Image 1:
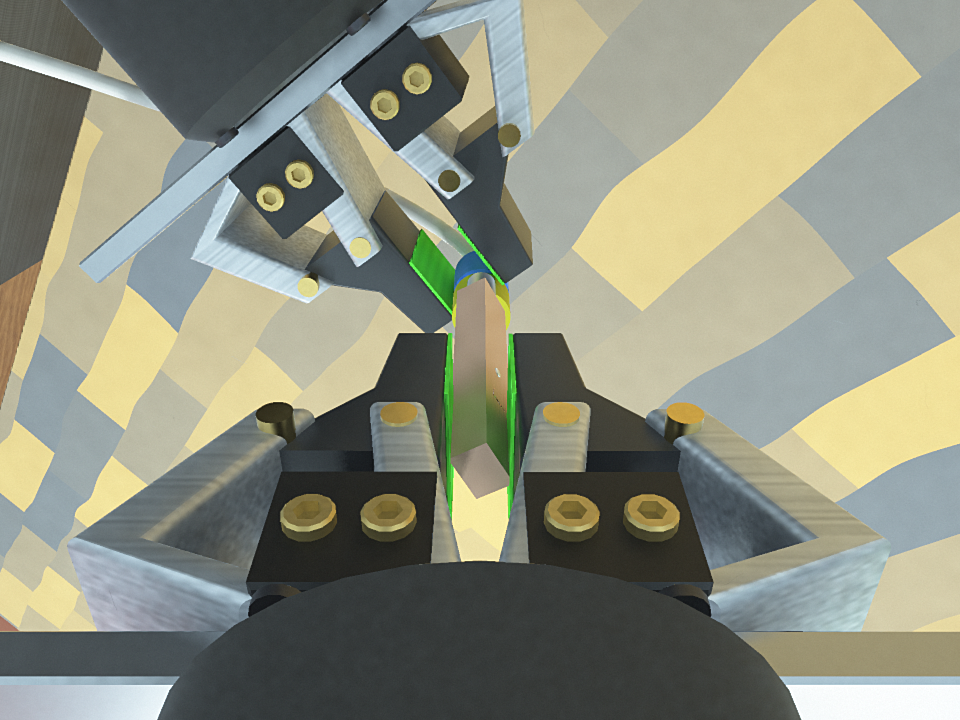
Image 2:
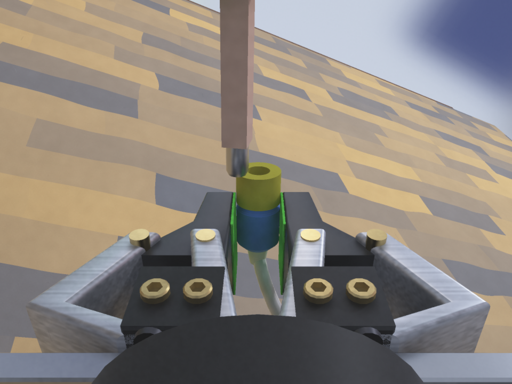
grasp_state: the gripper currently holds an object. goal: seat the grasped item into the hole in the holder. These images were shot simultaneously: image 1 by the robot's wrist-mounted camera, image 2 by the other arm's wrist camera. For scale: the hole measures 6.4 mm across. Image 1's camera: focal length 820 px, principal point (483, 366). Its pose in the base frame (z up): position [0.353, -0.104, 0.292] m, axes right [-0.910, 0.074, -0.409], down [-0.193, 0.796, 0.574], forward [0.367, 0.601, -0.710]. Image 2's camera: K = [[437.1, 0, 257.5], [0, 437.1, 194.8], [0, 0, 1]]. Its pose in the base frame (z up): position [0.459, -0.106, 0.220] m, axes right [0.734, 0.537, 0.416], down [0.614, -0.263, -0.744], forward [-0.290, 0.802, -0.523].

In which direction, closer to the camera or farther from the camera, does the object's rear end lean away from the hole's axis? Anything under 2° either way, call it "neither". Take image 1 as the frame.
neither
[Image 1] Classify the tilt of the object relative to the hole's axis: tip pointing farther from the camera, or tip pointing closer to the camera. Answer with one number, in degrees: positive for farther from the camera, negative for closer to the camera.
-1
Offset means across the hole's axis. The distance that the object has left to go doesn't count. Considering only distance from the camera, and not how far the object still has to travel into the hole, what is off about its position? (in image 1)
It is too close to the camera
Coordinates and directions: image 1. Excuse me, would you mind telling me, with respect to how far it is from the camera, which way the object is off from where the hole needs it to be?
Too near the camera
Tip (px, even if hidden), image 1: (481, 282)
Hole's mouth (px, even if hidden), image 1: (481, 317)
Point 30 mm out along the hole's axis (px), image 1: (481, 393)
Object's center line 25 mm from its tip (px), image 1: (481, 343)
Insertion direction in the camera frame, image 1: [0.00, -0.51, 0.86]
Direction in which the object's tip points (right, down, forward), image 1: [0.00, -0.53, 0.85]
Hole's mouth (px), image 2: (258, 170)
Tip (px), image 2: (237, 173)
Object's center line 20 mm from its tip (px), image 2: (237, 96)
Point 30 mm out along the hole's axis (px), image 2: (260, 58)
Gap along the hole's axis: 0.0021 m
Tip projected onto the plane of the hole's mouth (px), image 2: (237, 181)
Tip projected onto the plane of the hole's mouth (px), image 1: (481, 278)
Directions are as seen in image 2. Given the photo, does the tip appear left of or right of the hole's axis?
Left
